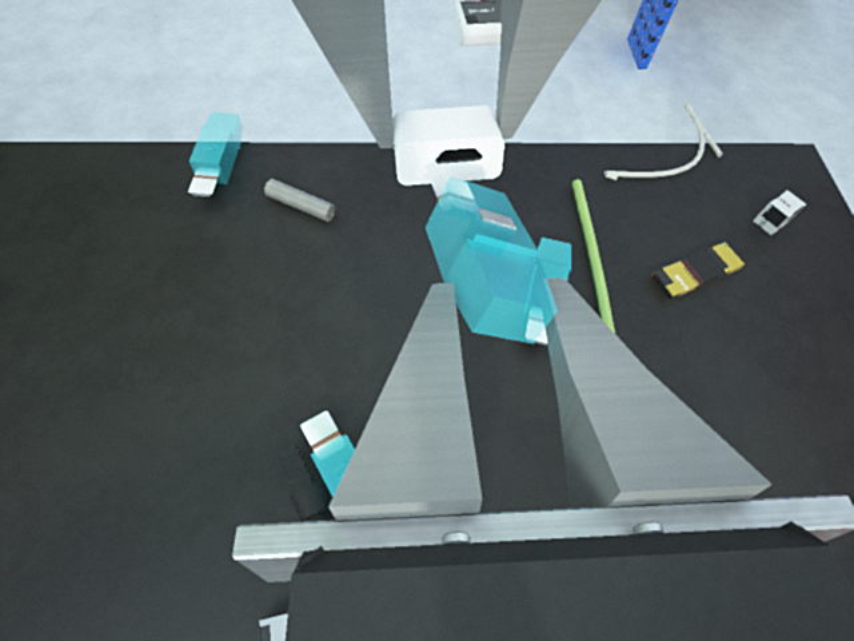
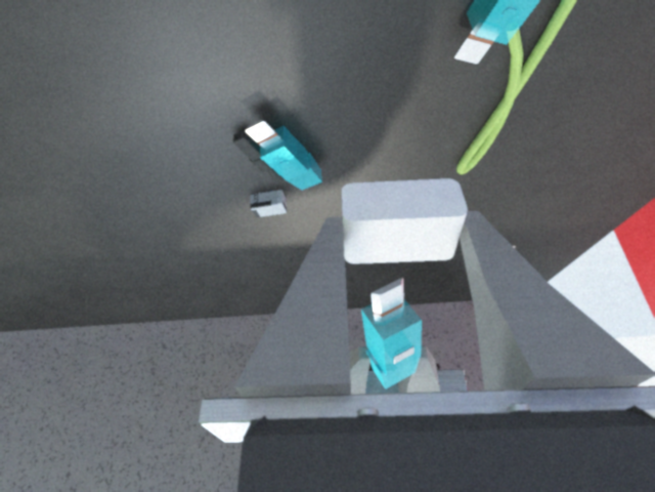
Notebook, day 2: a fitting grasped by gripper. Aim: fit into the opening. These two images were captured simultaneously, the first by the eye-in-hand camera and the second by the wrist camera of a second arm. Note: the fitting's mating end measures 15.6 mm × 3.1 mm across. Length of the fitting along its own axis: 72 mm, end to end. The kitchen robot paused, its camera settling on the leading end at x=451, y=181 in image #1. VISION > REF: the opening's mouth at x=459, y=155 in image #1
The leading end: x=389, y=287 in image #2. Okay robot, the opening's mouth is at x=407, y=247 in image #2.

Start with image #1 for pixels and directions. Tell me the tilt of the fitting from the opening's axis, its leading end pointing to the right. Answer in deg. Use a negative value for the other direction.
-6.6
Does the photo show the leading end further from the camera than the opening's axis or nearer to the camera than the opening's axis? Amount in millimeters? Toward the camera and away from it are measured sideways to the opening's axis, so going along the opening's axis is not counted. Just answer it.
nearer, 5.1 mm
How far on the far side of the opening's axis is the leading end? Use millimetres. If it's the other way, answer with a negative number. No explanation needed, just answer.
-5.1
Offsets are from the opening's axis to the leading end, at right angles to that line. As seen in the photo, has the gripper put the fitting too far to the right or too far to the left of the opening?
It has put it too far to the left.
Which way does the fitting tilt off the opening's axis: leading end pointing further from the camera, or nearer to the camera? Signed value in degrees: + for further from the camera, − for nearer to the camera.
5.1
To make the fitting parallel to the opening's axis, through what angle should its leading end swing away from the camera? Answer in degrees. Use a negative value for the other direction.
-5.1
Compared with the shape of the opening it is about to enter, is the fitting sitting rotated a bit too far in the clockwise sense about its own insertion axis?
Yes
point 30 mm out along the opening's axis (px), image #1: x=471, y=204
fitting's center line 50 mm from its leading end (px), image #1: x=490, y=268
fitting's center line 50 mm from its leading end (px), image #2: x=393, y=350
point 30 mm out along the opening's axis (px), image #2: x=400, y=289
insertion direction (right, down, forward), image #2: [-0.05, -0.63, -0.77]
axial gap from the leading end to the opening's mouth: 21.7 mm
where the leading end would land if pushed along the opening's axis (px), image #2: x=392, y=255
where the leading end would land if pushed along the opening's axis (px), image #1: x=444, y=147
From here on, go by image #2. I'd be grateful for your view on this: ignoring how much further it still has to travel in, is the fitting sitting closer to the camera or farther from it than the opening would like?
closer
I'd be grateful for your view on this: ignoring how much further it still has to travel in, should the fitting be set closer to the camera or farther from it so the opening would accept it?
farther
